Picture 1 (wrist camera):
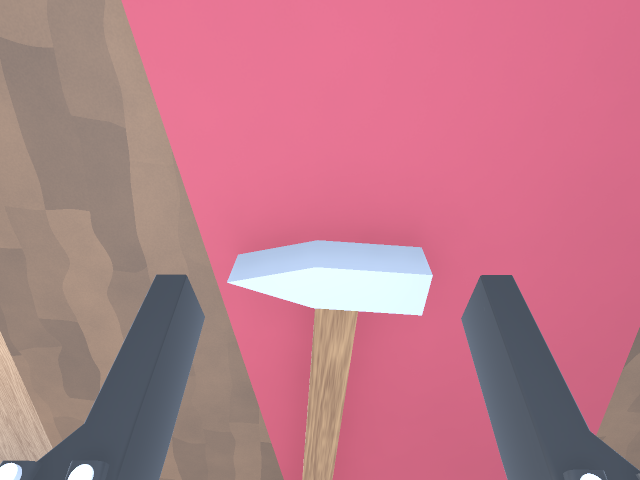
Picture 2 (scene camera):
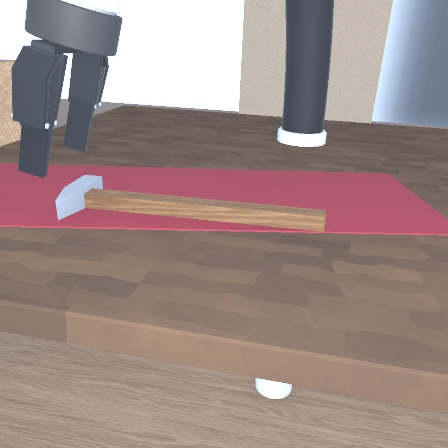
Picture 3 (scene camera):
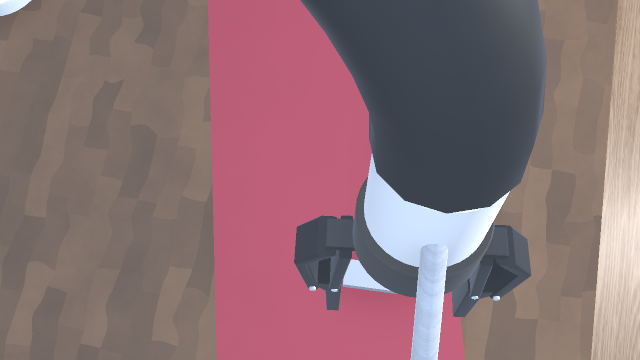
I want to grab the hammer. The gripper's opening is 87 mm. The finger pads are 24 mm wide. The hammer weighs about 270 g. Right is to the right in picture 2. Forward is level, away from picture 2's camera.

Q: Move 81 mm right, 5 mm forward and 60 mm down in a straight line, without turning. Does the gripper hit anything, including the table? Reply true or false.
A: true
